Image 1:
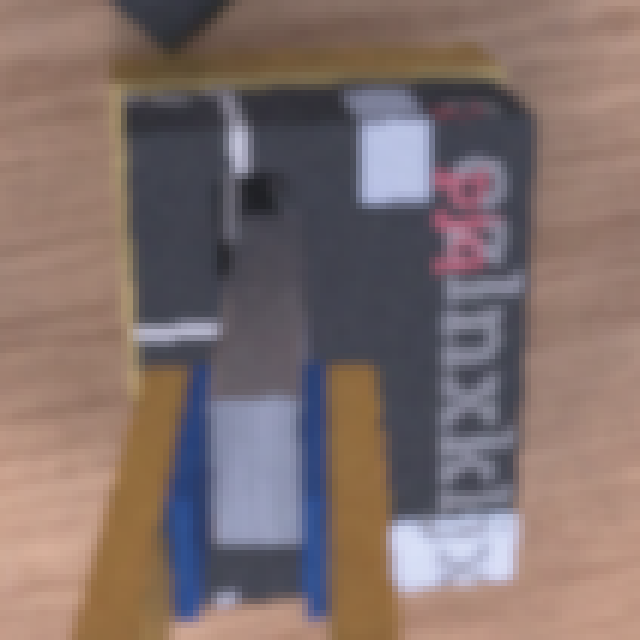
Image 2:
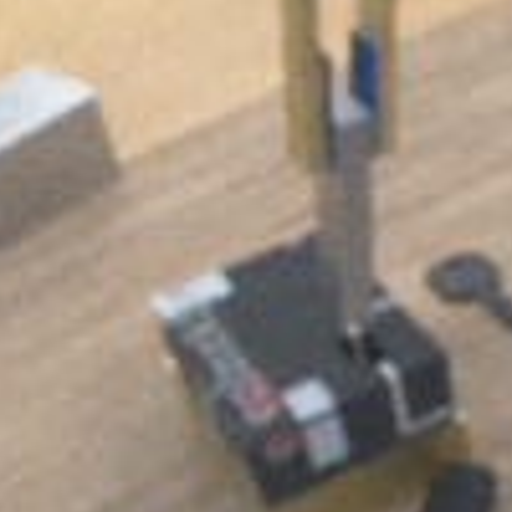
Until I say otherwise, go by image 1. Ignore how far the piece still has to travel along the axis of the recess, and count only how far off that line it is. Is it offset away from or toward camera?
Away
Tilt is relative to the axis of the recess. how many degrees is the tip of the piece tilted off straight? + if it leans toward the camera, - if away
-4°
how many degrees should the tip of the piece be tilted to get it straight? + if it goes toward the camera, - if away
+4°
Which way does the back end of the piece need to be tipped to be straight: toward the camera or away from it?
The back end needs to be tipped away from the camera.
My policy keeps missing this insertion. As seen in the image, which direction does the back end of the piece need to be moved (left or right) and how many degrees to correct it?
Right, 7 degrees
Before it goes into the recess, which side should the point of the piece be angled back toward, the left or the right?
It should be angled back toward the left.
